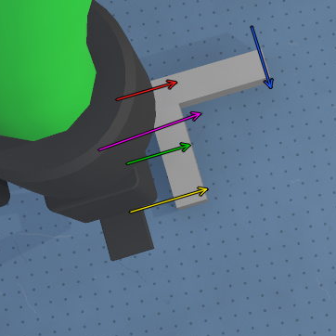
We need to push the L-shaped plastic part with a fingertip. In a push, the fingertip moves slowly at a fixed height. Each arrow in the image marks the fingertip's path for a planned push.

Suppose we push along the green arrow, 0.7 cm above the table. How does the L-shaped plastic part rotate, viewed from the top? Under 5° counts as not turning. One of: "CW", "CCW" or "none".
CCW
